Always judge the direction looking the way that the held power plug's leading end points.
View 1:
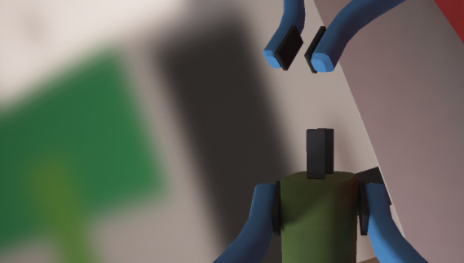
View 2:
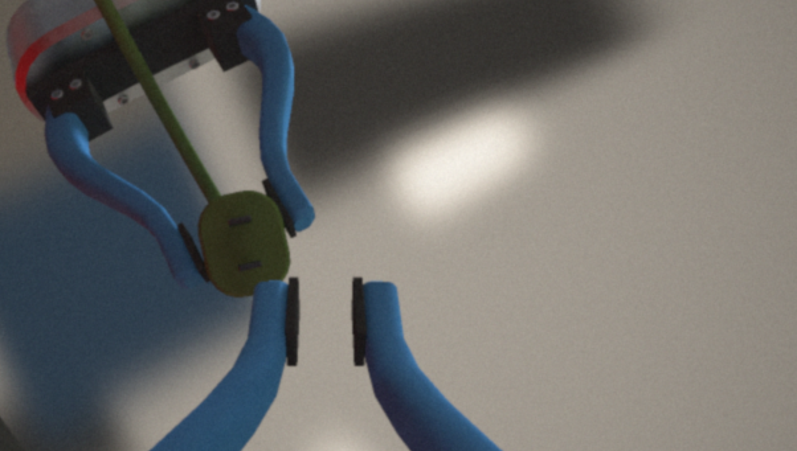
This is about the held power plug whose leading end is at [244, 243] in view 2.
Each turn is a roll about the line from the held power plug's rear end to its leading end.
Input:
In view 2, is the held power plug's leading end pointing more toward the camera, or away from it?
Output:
toward
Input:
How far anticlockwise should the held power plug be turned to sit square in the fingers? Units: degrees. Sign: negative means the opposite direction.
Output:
-14.8
